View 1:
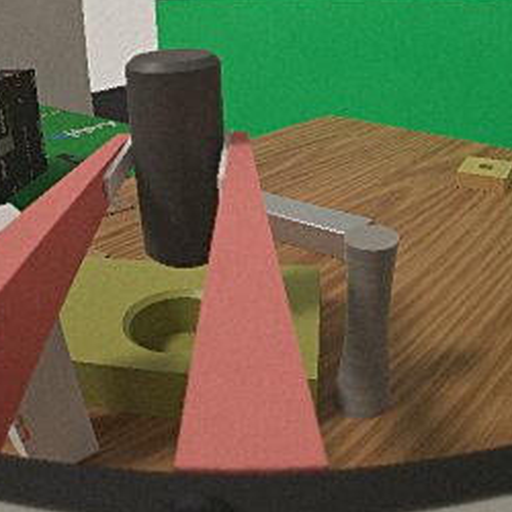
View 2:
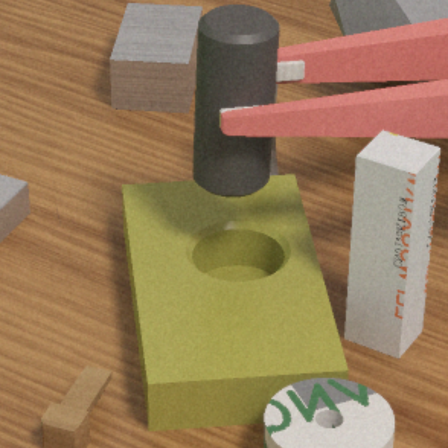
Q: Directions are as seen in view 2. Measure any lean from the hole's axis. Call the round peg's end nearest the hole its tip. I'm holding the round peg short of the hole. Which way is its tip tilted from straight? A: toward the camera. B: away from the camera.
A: A
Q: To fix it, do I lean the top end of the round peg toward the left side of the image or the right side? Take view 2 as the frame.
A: Left side
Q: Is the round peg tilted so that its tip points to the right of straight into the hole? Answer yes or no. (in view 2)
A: no
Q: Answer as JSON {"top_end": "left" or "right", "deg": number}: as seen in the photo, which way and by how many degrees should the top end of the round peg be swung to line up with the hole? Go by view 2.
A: {"top_end": "left", "deg": 2.0}
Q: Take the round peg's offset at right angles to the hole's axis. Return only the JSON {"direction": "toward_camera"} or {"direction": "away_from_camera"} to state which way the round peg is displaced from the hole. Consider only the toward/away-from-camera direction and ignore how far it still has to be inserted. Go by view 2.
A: {"direction": "away_from_camera"}
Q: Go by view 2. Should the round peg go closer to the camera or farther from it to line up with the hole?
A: Closer
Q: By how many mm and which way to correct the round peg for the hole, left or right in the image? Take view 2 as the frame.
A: 2.8 mm right
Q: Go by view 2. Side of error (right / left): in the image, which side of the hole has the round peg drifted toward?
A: Left
